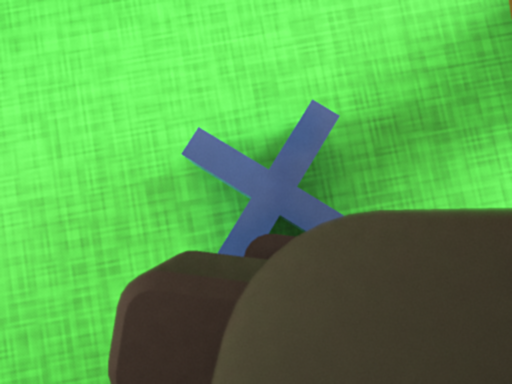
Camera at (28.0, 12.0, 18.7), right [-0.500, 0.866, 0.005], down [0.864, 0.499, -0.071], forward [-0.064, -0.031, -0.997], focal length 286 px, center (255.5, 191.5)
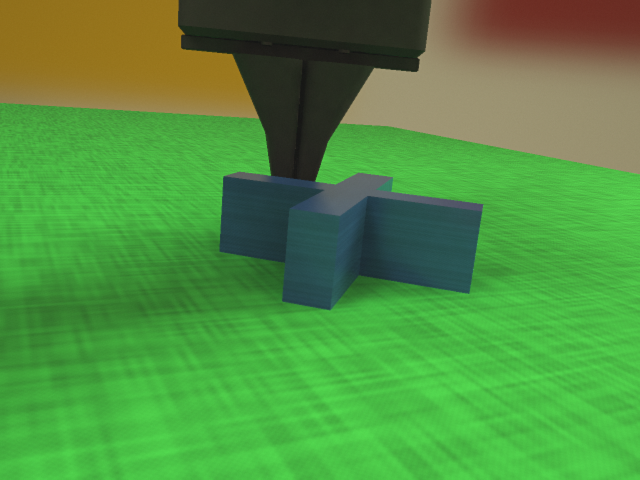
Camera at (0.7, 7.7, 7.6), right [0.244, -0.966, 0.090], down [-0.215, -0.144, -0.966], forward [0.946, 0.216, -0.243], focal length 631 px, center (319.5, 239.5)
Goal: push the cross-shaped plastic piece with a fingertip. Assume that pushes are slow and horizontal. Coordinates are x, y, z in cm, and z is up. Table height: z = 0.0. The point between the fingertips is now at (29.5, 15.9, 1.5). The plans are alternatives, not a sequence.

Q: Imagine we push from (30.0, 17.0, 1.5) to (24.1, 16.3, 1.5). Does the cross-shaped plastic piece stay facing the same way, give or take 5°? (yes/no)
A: no

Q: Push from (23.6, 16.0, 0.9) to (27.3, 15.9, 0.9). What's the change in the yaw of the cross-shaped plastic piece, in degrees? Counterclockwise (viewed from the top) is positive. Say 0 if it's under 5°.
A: -28

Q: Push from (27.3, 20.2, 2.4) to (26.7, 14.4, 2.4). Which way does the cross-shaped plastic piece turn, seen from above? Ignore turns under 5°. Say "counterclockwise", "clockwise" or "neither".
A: neither

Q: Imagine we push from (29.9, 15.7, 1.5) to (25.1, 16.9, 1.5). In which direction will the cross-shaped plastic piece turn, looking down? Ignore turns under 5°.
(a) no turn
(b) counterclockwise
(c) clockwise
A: b

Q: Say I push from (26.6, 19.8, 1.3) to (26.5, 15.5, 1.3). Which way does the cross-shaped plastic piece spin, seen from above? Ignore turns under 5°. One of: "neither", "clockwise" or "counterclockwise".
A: neither

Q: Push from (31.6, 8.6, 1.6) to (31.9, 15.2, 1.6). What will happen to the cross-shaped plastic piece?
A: It slides, and turns counterclockwise by about 35° (seen from above).
